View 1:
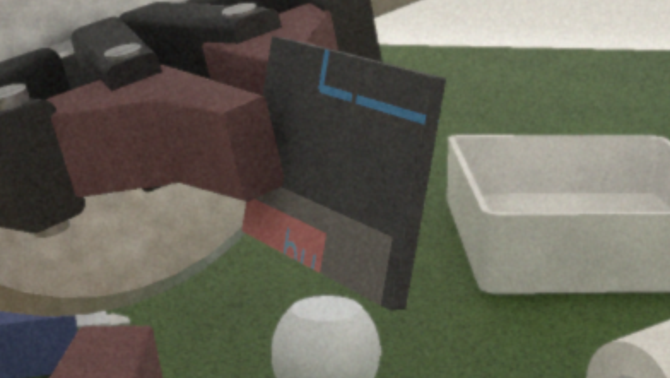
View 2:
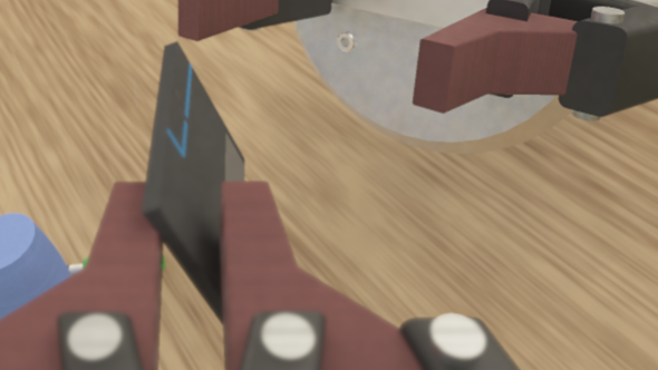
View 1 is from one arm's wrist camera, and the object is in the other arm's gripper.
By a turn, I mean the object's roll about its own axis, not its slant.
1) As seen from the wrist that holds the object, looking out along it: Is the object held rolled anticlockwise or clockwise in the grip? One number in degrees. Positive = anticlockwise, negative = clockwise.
+25

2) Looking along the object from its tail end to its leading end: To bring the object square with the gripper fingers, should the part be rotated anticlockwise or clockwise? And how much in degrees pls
25 deg clockwise
